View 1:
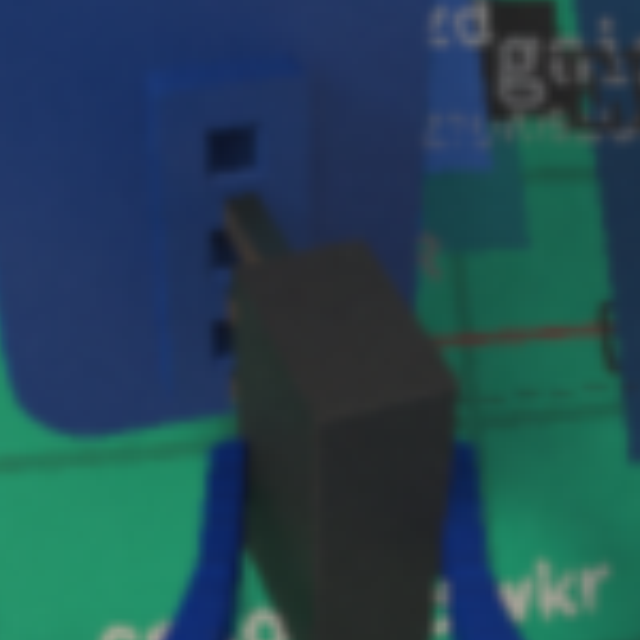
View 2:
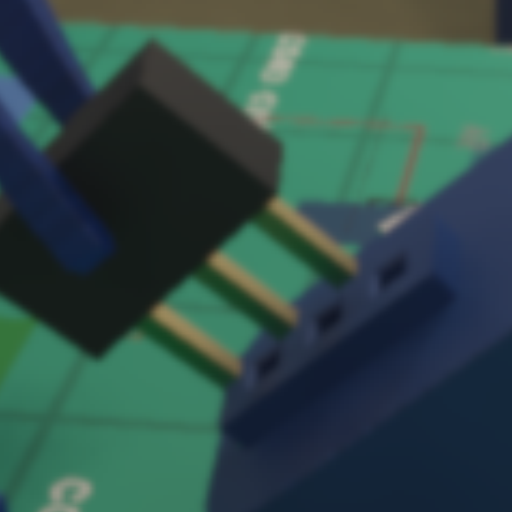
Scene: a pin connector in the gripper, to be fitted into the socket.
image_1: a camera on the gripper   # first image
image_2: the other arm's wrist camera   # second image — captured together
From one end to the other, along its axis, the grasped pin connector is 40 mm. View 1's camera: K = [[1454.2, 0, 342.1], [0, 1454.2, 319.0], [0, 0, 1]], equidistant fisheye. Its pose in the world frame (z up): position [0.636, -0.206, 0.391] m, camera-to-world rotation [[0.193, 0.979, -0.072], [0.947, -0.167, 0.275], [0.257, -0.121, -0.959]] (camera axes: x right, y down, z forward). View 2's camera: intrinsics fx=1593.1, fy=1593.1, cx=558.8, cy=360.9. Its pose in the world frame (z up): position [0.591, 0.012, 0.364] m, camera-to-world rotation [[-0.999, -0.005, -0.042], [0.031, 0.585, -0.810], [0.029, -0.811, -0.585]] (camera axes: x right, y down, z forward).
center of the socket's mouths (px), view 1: [237, 250]
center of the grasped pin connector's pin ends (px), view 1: [242, 298]
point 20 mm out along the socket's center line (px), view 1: [291, 354]
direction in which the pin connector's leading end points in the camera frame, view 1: [-0.37, -0.59, 0.72]
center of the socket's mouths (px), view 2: [325, 319]
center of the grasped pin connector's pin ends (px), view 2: [288, 326]
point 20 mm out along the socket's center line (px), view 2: [220, 225]
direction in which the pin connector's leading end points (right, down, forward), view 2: [0.68, 0.55, 0.49]
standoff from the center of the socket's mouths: 2 mm
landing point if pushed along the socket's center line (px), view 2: [300, 337]
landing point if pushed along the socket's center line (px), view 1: [236, 287]

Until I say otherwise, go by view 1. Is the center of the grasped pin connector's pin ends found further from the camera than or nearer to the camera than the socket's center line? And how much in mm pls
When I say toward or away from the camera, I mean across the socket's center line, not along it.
further, 4 mm

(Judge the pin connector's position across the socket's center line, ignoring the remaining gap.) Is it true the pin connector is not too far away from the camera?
No

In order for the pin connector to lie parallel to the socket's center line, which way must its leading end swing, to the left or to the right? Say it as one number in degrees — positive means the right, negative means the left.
1

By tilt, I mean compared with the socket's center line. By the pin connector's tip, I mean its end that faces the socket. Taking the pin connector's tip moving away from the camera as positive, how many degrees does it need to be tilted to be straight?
4°

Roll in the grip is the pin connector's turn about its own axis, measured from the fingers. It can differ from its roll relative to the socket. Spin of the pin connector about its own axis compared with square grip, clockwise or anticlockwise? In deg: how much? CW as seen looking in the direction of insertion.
clockwise, 1 deg

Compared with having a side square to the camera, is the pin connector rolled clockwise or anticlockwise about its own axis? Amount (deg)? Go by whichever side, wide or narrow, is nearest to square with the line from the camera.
clockwise, 21 deg
